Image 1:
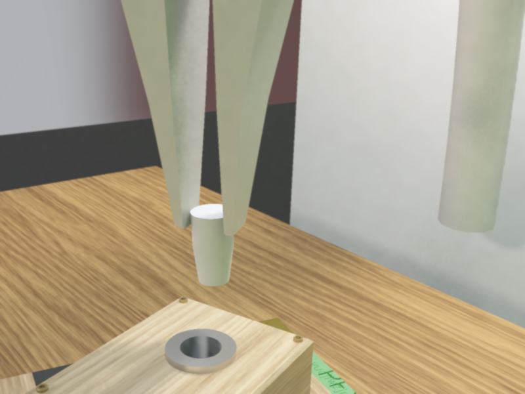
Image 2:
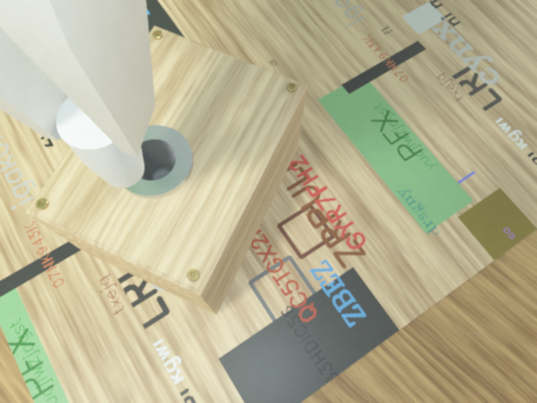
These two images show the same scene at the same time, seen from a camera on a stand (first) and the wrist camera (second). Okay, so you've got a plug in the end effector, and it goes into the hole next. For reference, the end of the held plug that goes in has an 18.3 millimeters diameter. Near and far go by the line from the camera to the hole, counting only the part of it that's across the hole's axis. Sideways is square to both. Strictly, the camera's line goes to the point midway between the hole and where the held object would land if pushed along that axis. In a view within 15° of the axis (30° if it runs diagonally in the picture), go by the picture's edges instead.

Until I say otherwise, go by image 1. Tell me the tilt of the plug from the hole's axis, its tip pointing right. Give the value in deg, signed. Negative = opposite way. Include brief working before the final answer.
Tip at (214, 279)
30 mm back along its center line: (212, 218)
If it were straight, that would be at (214, 218)
The difference has a component of 2.4 px left
At about 2.26 px/mm, that's 2.4 / 2.26 = 1.1 mm
Its back end leans asin(1.1 / 30) = 2° that way, so its tip points right
Answer: 2

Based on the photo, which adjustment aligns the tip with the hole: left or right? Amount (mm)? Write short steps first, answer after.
Tip at (214, 279), hole at (200, 346)
Gap along the axis ≈ 25.7 mm
Pushed straight in, it lands at (213, 329)
Its miss has a component of 12.2 px right
Scale that way ≈ 2.19 px/mm
Offset = 12.2 / 2.19 = 5.6 mm
Answer: left, 5.6 mm

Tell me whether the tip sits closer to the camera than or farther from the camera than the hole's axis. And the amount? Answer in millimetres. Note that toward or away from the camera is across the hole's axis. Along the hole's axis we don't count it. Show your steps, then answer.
Image 1: tip at (214, 279), hole at (200, 346)
Image 2: tip at (123, 169), hole at (152, 159)
Let g be the gap along the axis, d the offset away from image 1's camera, and s the offset to the right in image 1
s ≈ 5.6 mm
In image 1 it looks 29.9 mm out along the axis: 0.85 g + 0.53 d - 0.01 s = 29.9
In image 2 it looks 1.3 mm out along the axis: 0.49 g - 0.83 d + 0.28 s = 1.3
Solving: g = 25.6 mm, d = 15.4 mm
Answer: farther, 15.4 mm
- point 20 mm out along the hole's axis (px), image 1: (201, 306)
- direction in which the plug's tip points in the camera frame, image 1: [0.00, 0.95, 0.32]
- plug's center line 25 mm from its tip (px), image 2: (101, 132)
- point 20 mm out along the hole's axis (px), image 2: (140, 135)
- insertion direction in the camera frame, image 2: [-0.01, 0.35, 0.94]
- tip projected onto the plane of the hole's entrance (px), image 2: (142, 196)
